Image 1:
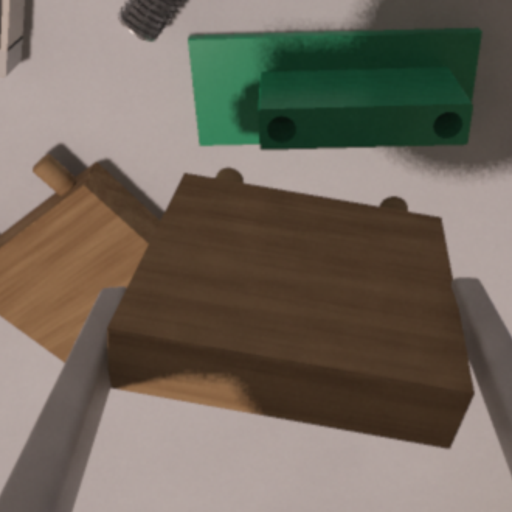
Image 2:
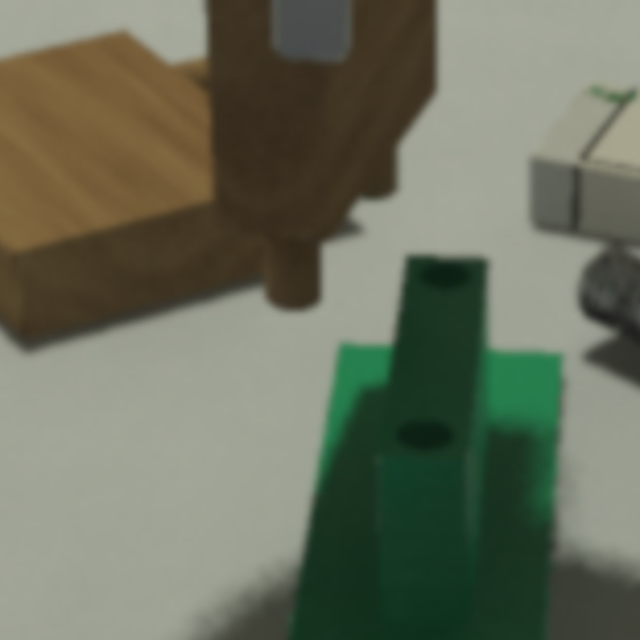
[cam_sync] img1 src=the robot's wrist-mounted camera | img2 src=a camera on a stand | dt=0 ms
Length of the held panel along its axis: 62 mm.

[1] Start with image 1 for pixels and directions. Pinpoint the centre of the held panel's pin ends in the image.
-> (311, 192)
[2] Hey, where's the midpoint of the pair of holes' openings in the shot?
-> (364, 127)
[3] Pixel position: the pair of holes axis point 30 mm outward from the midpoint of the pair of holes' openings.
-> (382, 191)
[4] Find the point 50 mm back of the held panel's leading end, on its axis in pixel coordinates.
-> (291, 339)
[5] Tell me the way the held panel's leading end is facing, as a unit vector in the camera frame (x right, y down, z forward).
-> [0.10, -0.52, 0.85]
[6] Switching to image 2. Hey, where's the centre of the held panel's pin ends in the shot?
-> (334, 245)
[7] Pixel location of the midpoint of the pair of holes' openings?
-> (435, 352)
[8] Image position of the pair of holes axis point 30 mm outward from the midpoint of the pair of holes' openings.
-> (432, 138)
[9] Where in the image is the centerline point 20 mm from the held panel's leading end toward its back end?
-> (331, 96)
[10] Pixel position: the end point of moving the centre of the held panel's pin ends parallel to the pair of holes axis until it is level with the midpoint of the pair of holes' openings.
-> (336, 296)
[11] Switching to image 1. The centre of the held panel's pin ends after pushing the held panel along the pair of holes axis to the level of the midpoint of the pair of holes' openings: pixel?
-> (310, 177)
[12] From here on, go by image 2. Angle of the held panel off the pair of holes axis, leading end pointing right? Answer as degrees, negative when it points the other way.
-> -1
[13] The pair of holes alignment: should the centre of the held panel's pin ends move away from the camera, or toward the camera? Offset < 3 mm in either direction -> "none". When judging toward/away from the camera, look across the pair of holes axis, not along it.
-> Toward
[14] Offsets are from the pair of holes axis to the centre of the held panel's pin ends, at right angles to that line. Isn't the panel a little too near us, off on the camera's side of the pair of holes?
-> No
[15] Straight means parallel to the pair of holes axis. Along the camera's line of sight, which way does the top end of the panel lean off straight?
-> Away from the camera
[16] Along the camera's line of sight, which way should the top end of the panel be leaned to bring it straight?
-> Toward the camera
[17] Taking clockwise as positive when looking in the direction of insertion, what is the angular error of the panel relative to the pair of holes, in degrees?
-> 9°
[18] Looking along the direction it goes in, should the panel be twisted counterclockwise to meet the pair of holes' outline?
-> Yes.
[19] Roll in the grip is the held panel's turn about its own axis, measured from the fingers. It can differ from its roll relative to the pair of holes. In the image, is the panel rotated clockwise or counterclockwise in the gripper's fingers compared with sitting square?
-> clockwise
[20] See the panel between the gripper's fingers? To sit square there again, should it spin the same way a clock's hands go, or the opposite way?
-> It should spin the opposite way to a clock's hands, by 9°.
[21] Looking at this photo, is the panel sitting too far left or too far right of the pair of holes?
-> It's sitting too far left.
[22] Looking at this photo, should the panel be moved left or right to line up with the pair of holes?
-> It should be moved right.
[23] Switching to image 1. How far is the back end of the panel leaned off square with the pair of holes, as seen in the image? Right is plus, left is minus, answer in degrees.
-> -7°
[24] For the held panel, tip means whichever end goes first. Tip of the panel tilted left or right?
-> Right
